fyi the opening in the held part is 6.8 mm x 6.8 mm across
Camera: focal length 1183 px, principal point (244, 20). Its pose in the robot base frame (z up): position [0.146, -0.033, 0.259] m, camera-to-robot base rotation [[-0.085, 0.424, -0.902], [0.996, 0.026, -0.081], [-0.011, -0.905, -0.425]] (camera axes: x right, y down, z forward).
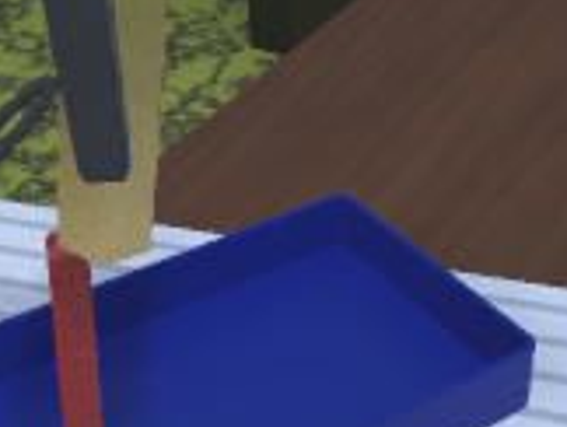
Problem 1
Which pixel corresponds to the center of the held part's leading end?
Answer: (106, 233)
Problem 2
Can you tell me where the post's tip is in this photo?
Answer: (66, 237)
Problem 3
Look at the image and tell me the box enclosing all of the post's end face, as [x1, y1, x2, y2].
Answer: [48, 225, 84, 249]
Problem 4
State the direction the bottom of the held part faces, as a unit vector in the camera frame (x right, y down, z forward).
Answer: [-0.09, 0.89, 0.45]
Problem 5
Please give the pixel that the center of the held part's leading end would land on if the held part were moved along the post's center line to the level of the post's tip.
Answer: (107, 252)
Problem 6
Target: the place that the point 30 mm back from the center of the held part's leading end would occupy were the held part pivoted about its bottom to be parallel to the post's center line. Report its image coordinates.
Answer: (93, 54)
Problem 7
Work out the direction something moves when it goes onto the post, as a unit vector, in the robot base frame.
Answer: [0.00, 0.00, -1.00]
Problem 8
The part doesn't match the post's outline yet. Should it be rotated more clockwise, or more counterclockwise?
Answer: It should be rotated more counterclockwise.
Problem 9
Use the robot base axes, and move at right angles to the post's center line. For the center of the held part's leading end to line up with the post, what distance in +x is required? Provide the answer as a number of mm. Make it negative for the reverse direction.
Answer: -3.5
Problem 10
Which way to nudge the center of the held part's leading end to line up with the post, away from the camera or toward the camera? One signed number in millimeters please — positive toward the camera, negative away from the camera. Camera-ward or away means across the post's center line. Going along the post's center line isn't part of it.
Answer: -5.1
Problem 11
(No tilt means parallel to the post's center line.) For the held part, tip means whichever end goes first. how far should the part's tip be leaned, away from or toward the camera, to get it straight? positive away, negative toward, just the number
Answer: -3°
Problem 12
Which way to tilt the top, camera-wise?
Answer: Away from the camera.
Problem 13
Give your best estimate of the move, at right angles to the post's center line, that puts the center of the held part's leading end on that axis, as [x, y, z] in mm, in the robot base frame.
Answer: [-3.5, -7.1, 0.0]
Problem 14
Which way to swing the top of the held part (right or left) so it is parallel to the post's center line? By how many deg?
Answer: Left, 5 deg
